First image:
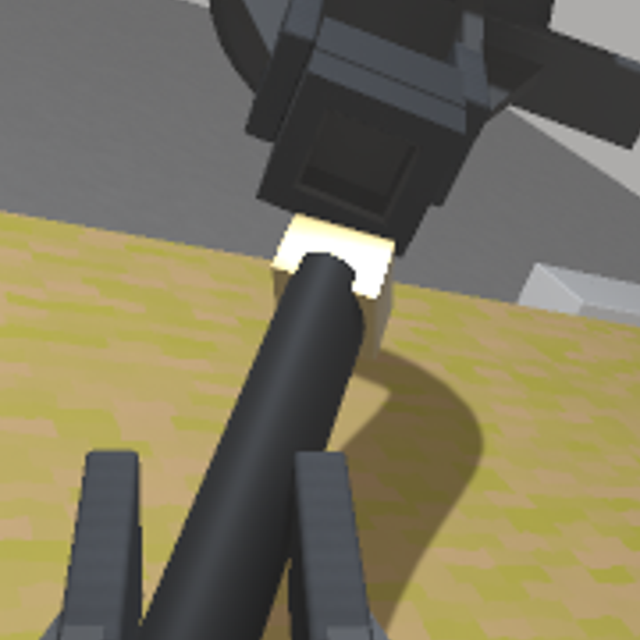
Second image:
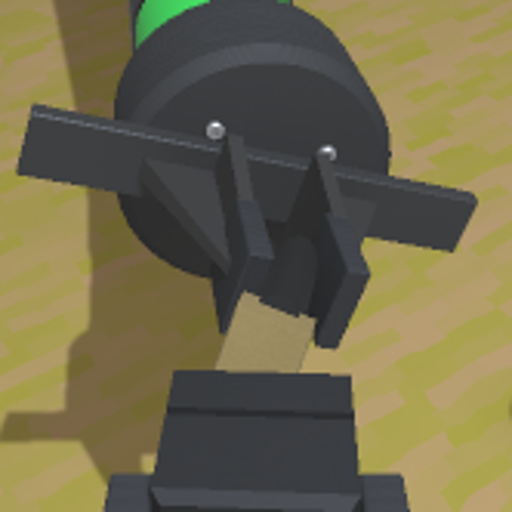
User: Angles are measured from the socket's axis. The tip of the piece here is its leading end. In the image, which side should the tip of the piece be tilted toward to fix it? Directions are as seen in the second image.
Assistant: Right
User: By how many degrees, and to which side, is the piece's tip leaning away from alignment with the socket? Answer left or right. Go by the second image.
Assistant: 6 degrees, left
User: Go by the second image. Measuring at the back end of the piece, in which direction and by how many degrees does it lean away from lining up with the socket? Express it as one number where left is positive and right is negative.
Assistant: -6°
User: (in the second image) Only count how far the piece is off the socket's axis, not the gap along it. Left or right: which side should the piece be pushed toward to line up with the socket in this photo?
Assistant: right
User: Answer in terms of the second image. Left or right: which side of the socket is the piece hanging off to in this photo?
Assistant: left
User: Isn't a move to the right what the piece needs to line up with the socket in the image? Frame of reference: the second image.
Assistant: Yes
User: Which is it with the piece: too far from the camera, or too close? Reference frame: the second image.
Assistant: Too far from the camera, 2 mm.
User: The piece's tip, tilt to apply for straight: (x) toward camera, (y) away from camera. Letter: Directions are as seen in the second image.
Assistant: y
